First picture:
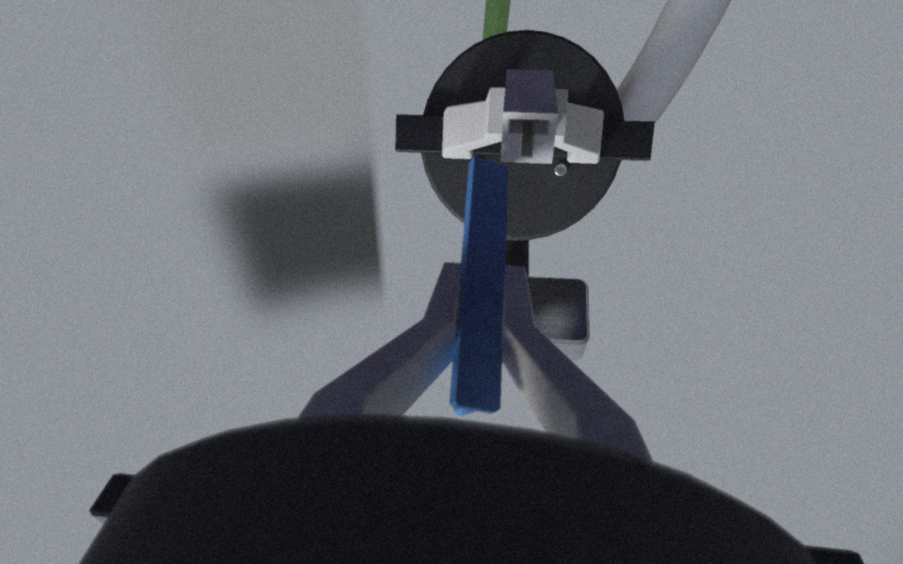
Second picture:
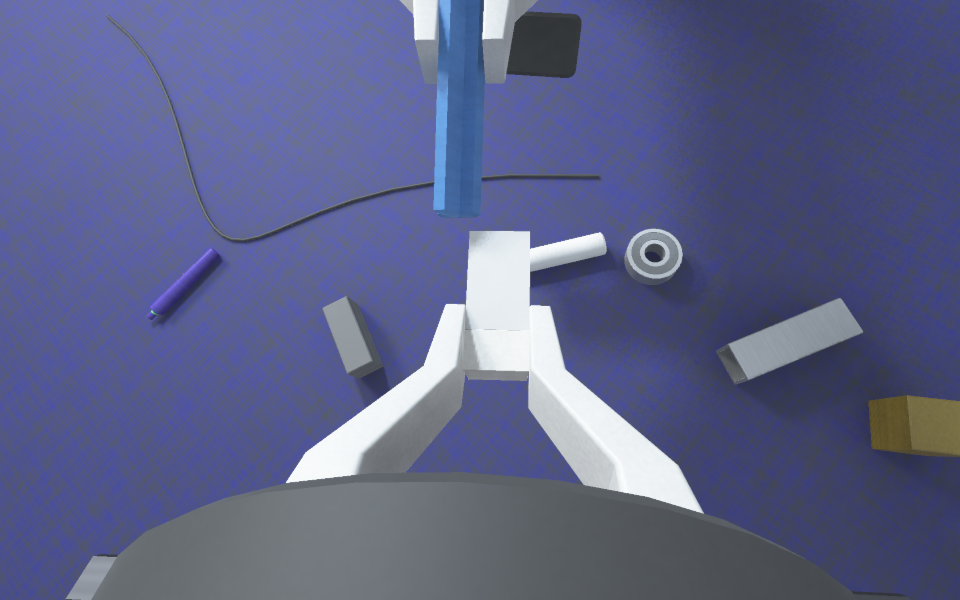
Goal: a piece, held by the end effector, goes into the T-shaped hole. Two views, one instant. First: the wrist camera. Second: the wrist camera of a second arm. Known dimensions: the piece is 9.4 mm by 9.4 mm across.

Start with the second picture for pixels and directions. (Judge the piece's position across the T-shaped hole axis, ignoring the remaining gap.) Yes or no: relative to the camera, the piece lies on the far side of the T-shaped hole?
No
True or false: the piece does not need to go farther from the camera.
False
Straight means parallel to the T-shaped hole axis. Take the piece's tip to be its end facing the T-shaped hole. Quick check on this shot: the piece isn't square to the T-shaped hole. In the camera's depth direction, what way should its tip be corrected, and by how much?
Toward the camera, 20°
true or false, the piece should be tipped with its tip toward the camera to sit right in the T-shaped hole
true
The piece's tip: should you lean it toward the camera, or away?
toward
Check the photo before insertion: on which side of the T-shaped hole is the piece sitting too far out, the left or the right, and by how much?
The left, 11.4 mm
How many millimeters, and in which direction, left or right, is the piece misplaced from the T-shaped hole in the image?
11.4 mm, left
